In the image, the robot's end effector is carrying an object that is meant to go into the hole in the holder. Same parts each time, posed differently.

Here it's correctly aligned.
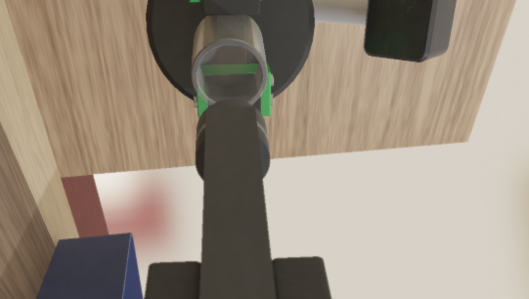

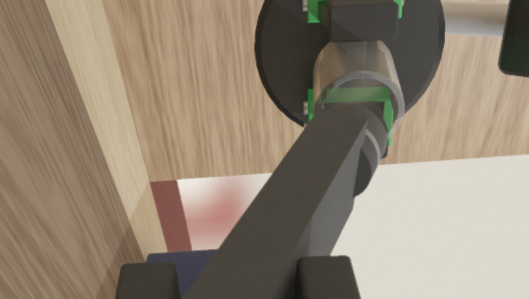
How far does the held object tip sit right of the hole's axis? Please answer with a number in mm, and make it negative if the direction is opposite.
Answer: -2.2
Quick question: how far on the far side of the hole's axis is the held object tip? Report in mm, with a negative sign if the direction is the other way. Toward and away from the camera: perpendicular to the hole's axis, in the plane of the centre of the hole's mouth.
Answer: 0.7
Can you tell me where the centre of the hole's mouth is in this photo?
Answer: (358, 113)
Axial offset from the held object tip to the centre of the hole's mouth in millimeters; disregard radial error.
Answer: 8.7 mm

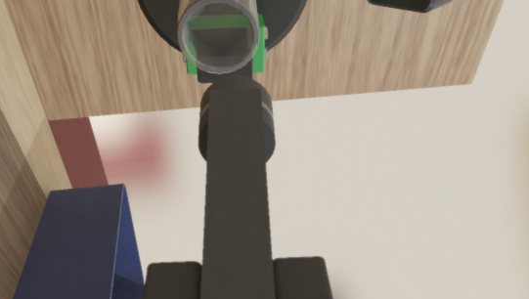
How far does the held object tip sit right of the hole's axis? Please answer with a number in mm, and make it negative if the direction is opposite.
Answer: 4.1
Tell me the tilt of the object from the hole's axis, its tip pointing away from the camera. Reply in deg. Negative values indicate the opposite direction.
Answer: 0
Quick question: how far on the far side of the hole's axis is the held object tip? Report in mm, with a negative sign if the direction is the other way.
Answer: 3.0
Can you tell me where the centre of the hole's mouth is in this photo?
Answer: (218, 37)
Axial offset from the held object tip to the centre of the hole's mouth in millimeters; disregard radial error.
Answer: 27.6 mm
